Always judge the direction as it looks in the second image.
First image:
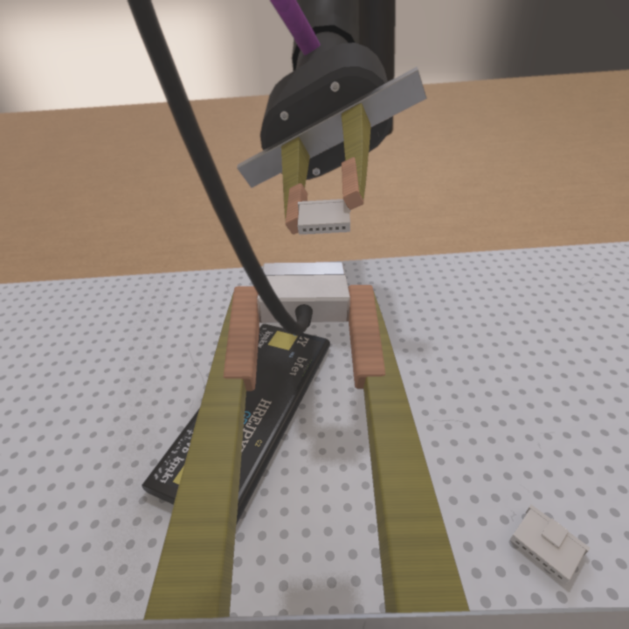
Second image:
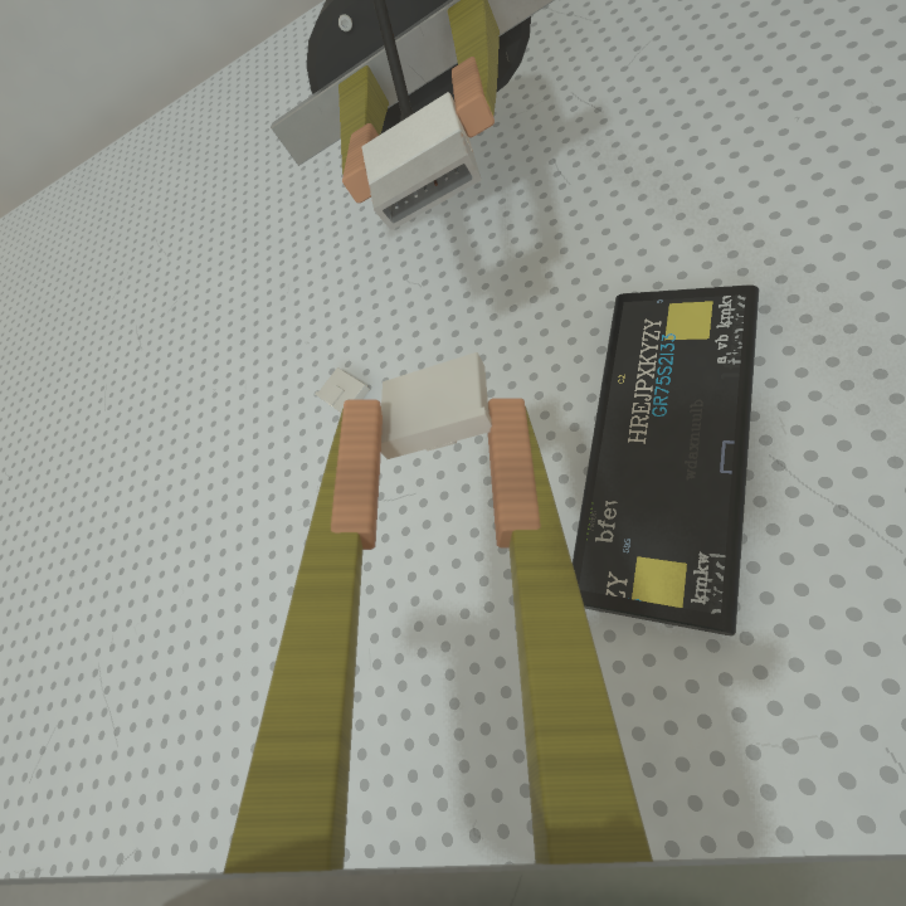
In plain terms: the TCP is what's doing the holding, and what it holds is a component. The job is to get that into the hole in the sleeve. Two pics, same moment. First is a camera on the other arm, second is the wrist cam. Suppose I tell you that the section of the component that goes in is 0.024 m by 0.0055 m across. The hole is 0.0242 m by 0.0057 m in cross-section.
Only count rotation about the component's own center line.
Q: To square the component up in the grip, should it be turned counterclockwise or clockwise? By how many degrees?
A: clockwise, 24°
